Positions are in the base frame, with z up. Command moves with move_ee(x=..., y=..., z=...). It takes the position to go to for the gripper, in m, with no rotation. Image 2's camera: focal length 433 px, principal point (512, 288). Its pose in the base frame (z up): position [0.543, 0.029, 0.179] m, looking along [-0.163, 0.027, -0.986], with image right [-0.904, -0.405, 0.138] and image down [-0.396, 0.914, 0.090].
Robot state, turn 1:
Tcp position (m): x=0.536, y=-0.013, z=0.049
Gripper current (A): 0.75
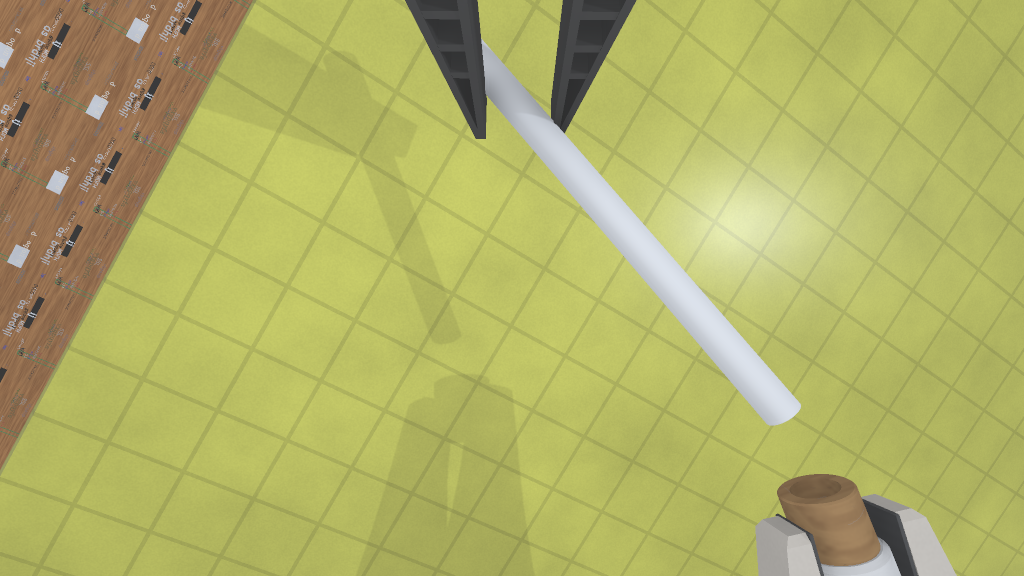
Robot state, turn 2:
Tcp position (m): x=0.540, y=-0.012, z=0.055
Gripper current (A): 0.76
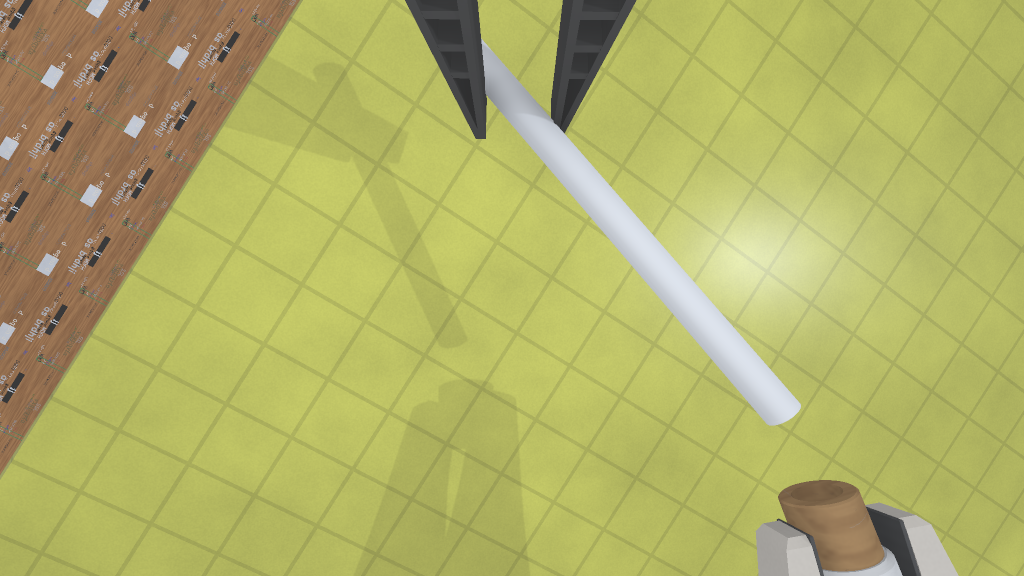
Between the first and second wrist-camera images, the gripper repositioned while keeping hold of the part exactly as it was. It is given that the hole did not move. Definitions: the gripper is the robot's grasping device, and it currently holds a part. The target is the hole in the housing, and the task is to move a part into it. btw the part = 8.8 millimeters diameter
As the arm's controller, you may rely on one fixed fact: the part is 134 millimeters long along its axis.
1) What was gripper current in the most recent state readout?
0.76 A
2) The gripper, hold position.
move_ee(x=0.540, y=-0.012, z=0.055)
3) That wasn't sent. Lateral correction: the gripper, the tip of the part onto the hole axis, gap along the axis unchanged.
move_ee(x=0.537, y=-0.013, z=0.052)
